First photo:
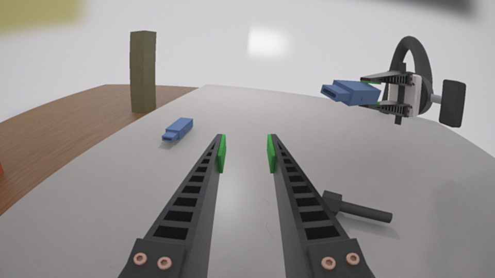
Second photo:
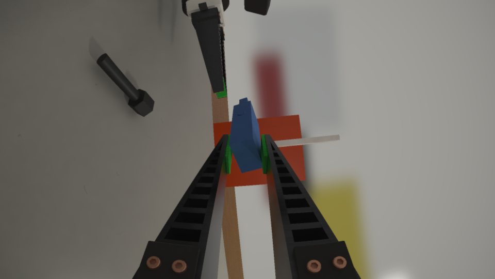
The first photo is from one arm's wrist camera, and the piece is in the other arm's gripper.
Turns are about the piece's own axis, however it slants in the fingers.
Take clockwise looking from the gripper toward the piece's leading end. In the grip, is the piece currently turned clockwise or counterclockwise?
Counterclockwise
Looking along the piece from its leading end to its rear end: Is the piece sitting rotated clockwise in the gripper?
Yes
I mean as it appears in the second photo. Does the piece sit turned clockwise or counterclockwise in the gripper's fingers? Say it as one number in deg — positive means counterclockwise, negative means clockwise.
18
